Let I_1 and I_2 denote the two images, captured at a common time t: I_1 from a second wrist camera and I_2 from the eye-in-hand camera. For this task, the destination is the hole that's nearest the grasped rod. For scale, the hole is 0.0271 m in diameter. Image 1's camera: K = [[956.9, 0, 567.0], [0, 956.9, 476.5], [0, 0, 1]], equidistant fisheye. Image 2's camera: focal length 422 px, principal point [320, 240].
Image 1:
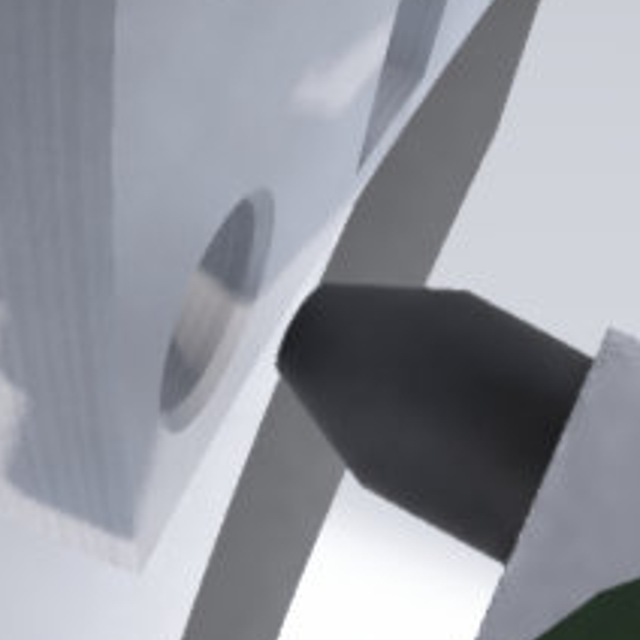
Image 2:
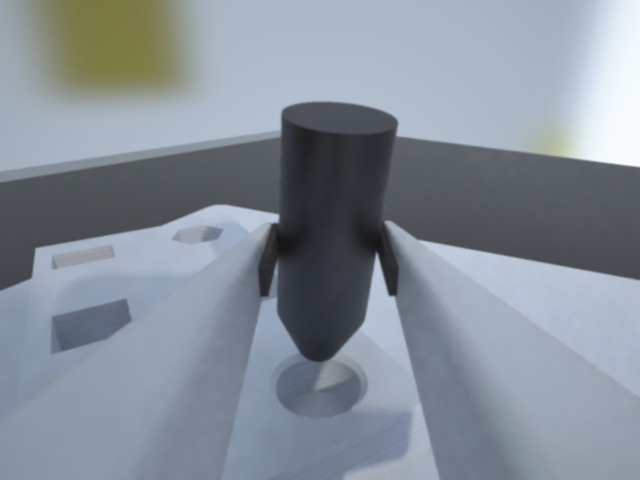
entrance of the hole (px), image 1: [220, 311]
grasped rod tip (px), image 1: [303, 327]
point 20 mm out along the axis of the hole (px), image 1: [375, 371]
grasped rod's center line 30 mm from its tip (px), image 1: [520, 446]
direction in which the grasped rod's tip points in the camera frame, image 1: [-0.88, -0.48, -0.03]
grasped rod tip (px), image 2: [317, 346]
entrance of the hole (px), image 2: [318, 380]
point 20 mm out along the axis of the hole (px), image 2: [317, 327]
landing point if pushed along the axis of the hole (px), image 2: [318, 370]
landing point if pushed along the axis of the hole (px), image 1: [233, 300]
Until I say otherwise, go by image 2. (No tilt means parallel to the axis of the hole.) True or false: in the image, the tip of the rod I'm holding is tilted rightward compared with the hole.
False
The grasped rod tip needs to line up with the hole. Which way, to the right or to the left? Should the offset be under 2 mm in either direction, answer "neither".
neither
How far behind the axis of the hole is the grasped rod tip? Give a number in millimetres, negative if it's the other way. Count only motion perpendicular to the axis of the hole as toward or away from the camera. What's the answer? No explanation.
4.5
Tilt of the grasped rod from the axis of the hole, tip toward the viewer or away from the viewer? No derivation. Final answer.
away
